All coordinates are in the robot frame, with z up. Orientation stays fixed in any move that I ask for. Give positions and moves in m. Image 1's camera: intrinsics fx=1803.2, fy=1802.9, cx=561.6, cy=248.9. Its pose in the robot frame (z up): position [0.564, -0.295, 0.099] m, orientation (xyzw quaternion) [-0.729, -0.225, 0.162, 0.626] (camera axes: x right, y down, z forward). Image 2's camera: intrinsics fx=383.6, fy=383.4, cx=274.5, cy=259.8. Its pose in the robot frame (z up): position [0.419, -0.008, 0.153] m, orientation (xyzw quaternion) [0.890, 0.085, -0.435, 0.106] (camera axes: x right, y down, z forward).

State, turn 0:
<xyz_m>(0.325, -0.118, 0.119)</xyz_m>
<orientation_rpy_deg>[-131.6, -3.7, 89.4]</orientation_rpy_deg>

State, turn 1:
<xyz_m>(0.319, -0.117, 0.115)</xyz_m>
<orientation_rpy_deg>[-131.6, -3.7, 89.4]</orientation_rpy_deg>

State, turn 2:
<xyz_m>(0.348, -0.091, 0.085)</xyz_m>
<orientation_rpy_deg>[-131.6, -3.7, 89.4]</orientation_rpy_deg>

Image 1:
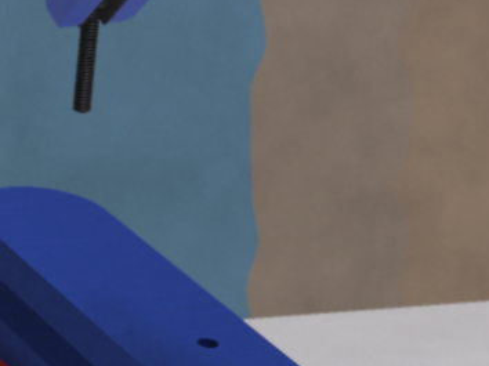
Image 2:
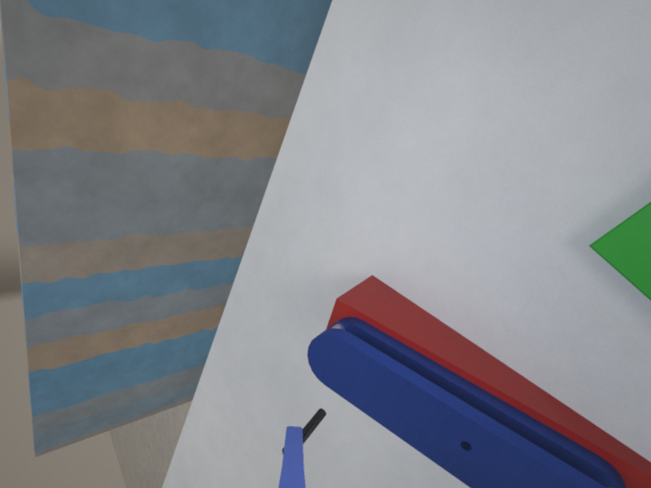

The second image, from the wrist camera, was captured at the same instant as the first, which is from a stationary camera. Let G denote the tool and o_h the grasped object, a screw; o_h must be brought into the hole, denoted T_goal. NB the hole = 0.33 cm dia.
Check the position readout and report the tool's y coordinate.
-0.091 m

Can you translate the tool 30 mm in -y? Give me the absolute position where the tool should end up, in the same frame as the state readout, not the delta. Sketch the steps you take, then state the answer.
Now at (0.348, -0.091, 0.085)
Move by (0.000, -0.030, 0.000)
x: 0.348 + 0.000 = 0.348
y: -0.091 - 0.030 = -0.121
z: 0.085 + 0.000 = 0.085
So: (0.348, -0.121, 0.085)

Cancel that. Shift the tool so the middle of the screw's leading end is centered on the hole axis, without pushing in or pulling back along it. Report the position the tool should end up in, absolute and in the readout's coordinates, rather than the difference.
(0.387, -0.098, 0.074)
